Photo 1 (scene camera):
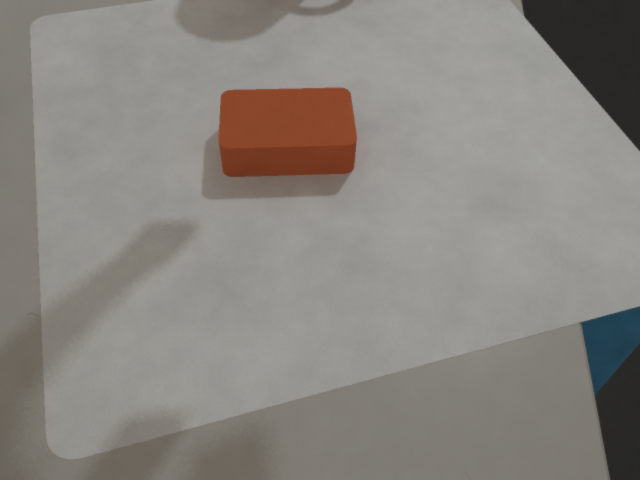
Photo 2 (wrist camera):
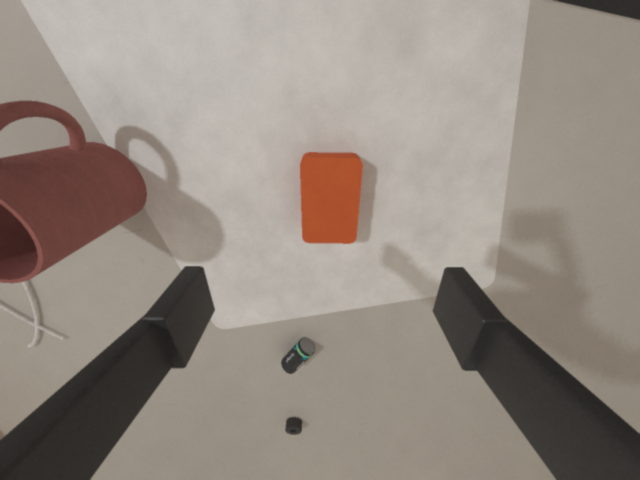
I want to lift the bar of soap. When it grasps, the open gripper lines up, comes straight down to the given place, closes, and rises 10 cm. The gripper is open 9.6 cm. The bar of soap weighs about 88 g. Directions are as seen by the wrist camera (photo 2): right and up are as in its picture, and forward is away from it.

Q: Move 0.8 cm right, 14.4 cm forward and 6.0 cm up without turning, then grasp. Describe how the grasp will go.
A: It's held firmly, and lifts cleanly.
